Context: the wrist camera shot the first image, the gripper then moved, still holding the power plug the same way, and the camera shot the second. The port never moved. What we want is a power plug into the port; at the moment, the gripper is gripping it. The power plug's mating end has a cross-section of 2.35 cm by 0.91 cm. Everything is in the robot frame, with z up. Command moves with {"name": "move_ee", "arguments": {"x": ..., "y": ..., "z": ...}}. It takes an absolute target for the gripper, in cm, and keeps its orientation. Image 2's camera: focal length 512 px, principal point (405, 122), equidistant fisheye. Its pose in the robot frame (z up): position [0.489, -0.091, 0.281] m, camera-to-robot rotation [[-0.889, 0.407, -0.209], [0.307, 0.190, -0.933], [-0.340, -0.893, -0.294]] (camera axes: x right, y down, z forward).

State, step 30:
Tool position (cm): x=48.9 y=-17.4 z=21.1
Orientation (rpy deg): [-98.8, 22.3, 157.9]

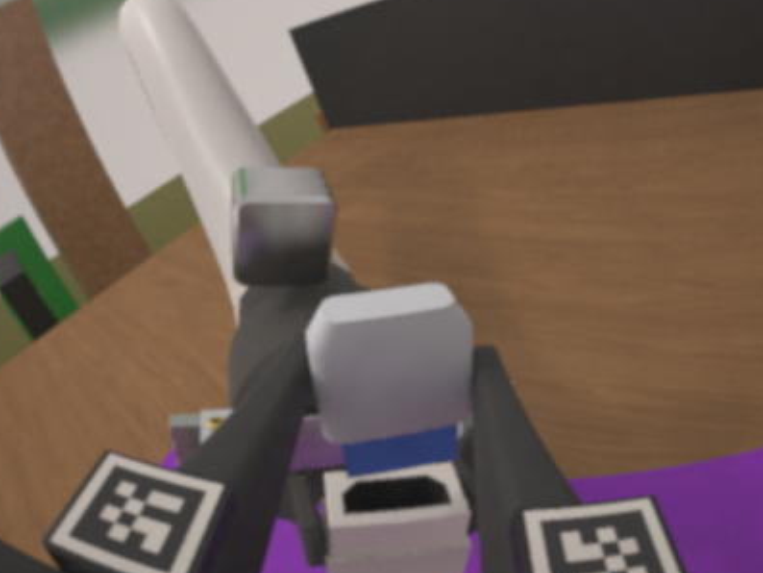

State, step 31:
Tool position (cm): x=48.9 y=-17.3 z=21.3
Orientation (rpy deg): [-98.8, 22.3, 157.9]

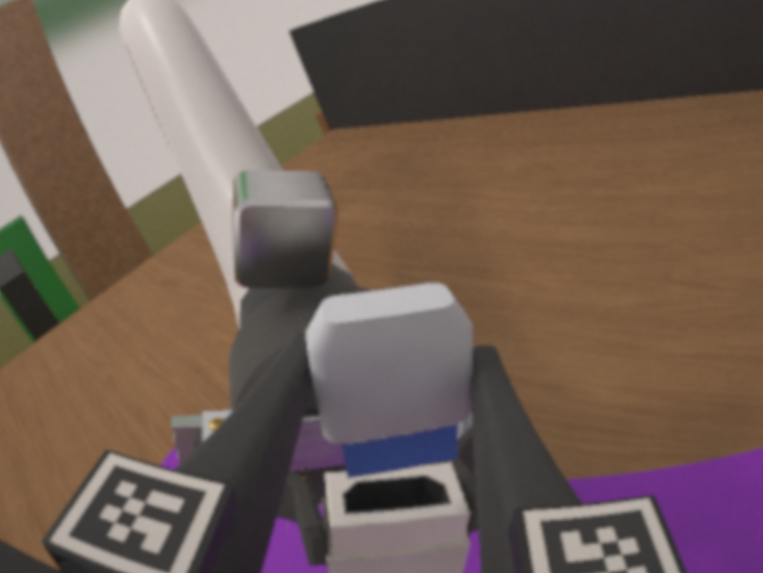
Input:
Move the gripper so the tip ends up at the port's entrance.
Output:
{"name": "move_ee", "arguments": {"x": 49.5, "y": -17.5, "z": 19.7}}

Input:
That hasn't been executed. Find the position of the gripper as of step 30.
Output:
x=48.9 y=-17.4 z=21.1

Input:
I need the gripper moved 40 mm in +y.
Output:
{"name": "move_ee", "arguments": {"x": 48.9, "y": -13.3, "z": 21.3}}
